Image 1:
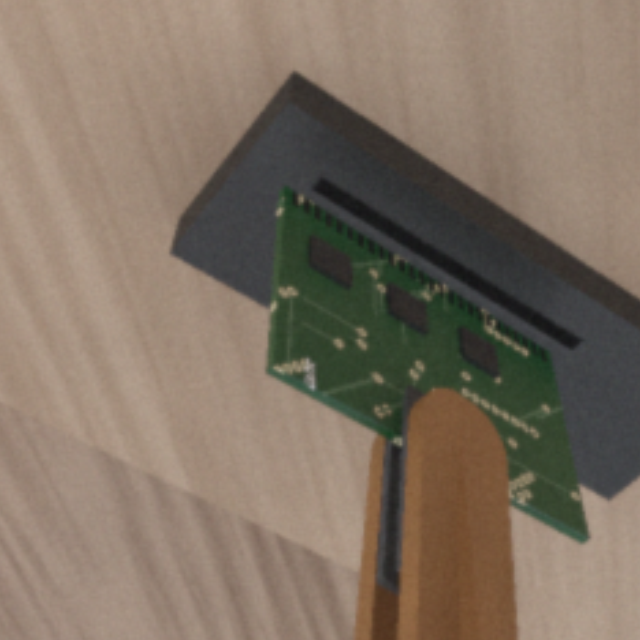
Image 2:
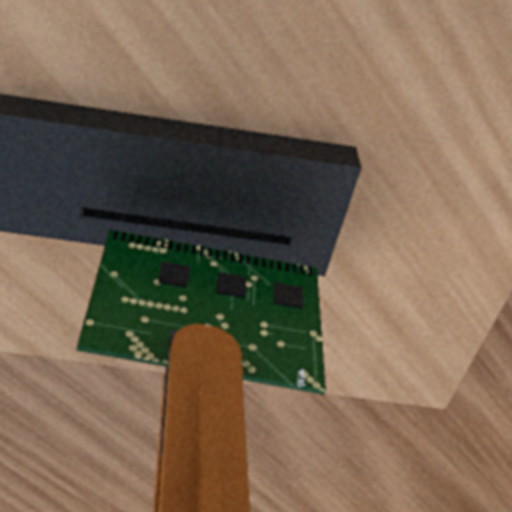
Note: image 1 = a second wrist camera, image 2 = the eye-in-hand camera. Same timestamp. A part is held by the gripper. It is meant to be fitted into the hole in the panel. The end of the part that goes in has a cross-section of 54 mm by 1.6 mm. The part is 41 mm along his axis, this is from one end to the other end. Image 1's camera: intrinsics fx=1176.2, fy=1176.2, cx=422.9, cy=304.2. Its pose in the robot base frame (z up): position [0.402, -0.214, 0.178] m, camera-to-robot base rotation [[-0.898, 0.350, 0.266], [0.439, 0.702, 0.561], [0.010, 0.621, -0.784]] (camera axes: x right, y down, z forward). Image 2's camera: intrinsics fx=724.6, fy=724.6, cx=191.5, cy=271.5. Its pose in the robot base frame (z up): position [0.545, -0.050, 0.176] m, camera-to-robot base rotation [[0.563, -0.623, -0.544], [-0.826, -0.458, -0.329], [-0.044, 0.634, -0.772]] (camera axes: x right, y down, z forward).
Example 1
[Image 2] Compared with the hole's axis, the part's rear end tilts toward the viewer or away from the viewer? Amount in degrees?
Away, 1.5 degrees
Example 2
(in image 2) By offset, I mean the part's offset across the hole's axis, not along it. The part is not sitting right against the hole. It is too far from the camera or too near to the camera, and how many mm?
Too far from the camera, by 1.1 mm.
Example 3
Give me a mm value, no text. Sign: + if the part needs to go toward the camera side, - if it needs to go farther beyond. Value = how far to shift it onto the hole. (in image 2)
1.1
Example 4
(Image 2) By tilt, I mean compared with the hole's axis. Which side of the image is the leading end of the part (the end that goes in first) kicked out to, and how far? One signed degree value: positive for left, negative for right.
-2.2°
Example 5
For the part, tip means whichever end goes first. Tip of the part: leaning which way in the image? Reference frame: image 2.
Right
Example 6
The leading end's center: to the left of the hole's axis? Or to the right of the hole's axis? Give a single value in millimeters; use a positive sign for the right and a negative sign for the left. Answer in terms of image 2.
7.0
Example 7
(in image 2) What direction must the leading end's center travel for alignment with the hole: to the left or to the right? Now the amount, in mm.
Left, 7.0 mm
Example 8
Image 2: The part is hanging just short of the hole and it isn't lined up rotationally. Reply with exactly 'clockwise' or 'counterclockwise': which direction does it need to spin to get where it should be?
counterclockwise
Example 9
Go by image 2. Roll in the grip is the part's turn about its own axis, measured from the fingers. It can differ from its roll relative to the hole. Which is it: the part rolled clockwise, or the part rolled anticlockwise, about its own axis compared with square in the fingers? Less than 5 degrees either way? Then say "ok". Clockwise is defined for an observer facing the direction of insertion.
ok
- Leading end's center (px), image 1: (422, 276)
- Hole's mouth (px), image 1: (454, 271)
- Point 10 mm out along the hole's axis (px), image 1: (456, 309)
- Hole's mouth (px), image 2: (187, 228)
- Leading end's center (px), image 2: (213, 250)
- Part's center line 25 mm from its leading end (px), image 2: (206, 318)
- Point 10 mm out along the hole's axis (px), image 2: (185, 251)
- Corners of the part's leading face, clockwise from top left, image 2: (112, 228), (314, 266), (312, 271), (111, 233)
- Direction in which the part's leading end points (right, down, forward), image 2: [0.08, -0.65, 0.75]
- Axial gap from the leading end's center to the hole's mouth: 7.2 mm
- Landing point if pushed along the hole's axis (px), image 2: (214, 233)
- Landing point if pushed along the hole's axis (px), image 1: (422, 249)
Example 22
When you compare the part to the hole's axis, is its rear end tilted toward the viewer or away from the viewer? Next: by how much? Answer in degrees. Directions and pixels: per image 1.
Toward, 0.1 degrees
